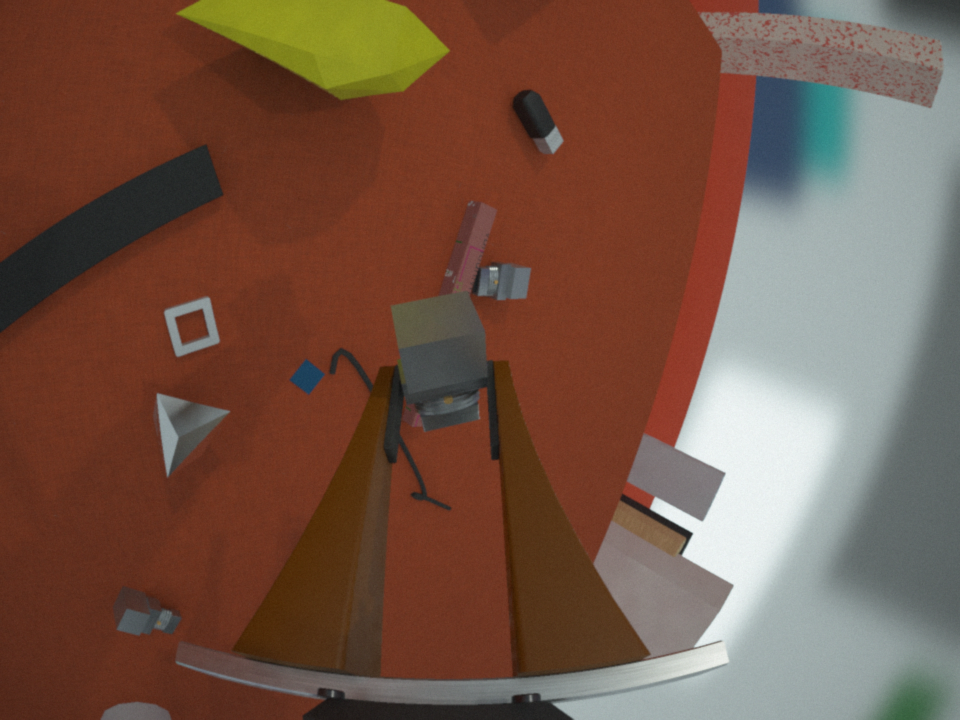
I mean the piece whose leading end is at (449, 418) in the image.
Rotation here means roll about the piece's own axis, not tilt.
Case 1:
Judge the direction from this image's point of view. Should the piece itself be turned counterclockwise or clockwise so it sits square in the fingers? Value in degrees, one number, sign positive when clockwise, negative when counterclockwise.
13
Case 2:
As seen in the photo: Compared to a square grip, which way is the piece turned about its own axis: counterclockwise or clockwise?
Counterclockwise
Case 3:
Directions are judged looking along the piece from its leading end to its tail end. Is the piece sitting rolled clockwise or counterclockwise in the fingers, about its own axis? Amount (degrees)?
13° clockwise
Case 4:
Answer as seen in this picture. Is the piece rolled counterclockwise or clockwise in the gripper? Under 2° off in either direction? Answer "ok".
Counterclockwise
